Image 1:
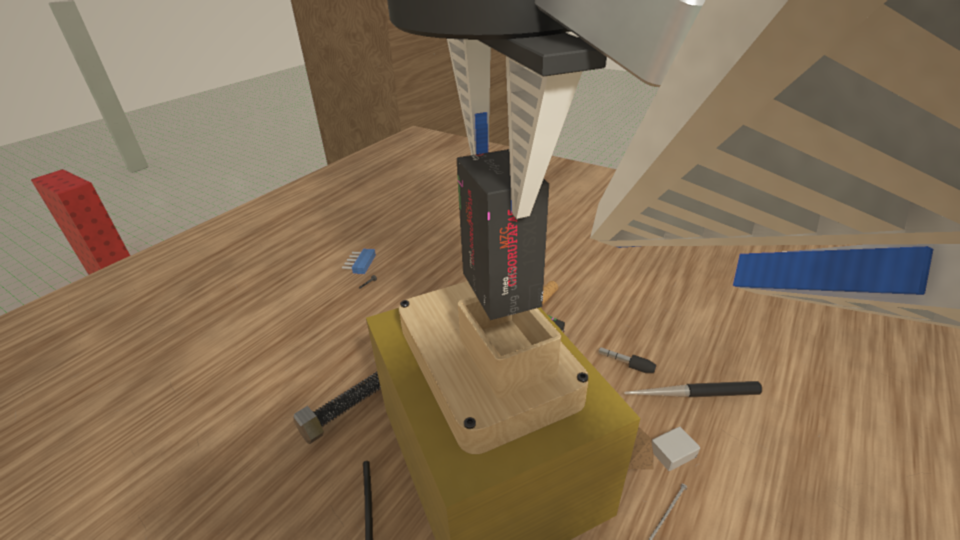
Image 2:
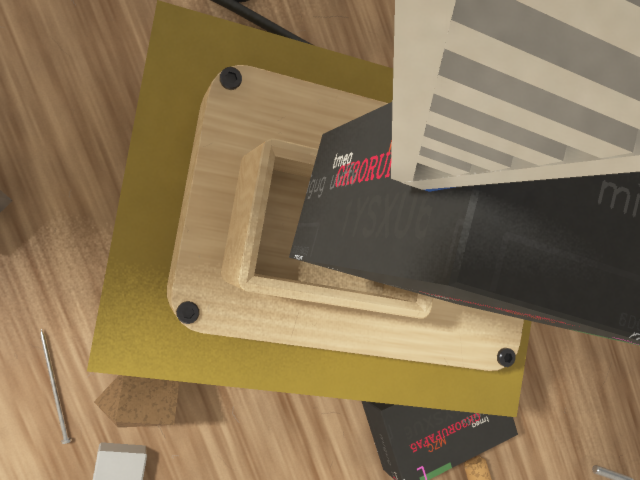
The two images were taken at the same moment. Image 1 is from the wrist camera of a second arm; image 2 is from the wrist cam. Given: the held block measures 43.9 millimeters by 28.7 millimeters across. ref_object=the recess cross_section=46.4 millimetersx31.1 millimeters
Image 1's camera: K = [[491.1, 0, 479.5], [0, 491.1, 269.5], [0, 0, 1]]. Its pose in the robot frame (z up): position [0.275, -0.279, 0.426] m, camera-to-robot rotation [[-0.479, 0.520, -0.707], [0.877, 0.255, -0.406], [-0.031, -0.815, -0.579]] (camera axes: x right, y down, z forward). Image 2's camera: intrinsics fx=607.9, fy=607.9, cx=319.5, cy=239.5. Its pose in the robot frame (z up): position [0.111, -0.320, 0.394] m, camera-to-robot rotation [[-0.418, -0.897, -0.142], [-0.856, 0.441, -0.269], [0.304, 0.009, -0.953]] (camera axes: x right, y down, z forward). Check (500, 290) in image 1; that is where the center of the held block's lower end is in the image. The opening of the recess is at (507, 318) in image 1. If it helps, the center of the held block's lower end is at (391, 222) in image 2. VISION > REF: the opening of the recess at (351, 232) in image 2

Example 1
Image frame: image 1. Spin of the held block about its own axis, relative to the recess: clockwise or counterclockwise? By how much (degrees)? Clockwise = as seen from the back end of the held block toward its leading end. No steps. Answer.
Clockwise, 5°
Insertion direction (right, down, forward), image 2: [-0.30, -0.01, 0.95]
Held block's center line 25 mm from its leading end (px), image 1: (500, 251)
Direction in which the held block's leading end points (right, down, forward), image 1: [0.03, 0.82, 0.57]
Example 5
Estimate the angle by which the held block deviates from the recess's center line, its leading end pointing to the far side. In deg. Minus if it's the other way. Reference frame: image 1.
-1
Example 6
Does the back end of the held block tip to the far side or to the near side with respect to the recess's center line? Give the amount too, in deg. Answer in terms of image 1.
Far side, 1°
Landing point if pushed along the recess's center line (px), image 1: (500, 317)
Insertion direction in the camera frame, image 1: [0.03, 0.82, 0.58]
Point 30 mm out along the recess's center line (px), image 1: (507, 274)
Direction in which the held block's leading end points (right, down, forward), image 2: [-0.31, -0.02, 0.95]
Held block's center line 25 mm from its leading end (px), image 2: (445, 221)
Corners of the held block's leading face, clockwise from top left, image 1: (464, 274), (509, 264), (540, 307), (490, 320)
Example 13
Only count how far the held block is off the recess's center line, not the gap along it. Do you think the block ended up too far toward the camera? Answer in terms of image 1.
No
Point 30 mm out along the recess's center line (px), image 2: (400, 231)
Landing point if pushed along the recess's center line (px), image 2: (361, 223)
